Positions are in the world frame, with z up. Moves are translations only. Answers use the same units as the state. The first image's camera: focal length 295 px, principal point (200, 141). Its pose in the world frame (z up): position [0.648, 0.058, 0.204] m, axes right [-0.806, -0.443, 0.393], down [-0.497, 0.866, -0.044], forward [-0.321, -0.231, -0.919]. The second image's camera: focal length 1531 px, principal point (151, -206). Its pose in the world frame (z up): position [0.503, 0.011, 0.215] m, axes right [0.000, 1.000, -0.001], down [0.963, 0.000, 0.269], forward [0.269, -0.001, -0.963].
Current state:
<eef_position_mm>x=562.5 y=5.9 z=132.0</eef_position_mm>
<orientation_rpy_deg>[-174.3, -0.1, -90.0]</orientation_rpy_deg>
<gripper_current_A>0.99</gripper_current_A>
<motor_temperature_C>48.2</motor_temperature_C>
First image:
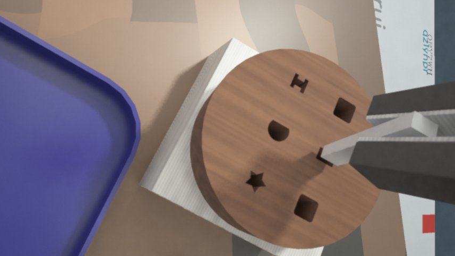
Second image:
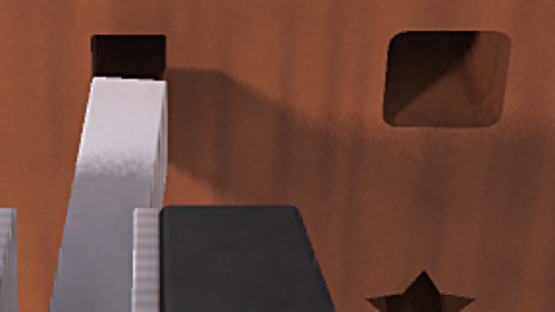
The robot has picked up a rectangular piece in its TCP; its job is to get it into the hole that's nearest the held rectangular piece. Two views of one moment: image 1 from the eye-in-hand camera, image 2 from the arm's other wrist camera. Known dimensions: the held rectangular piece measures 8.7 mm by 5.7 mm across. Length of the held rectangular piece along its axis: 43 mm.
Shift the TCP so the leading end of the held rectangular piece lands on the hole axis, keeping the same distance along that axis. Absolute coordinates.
x=561.9 y=5.7 z=132.1
